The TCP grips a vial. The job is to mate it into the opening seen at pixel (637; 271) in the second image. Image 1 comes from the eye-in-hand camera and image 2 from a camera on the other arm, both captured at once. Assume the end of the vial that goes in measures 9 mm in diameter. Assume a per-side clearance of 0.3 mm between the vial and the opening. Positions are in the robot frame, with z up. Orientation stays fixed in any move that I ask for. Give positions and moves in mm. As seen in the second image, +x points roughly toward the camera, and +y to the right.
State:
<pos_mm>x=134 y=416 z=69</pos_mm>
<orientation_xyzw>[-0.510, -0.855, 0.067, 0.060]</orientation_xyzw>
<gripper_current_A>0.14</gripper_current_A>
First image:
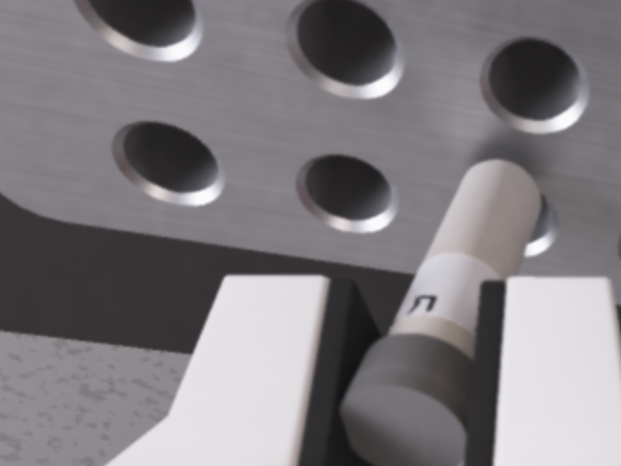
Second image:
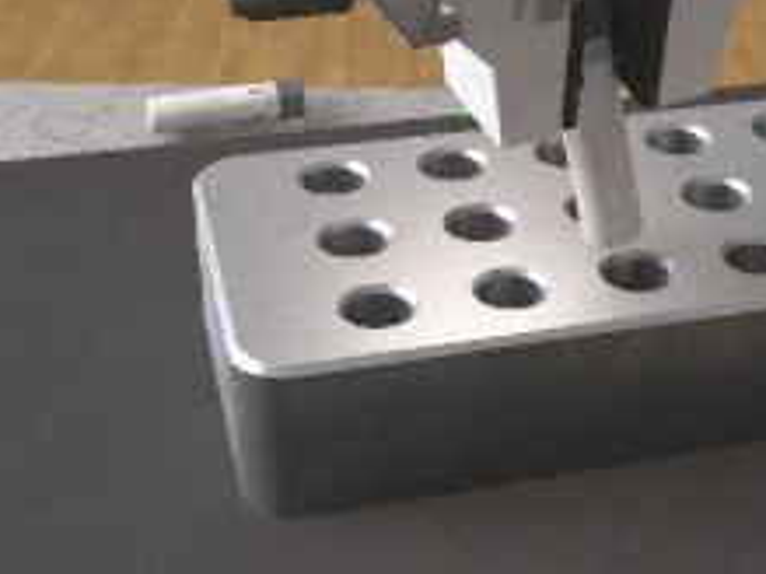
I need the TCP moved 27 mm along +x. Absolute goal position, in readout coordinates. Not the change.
x=161 y=416 z=69
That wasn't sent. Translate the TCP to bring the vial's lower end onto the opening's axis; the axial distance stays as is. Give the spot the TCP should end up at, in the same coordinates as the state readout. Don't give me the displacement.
x=140 y=419 z=69
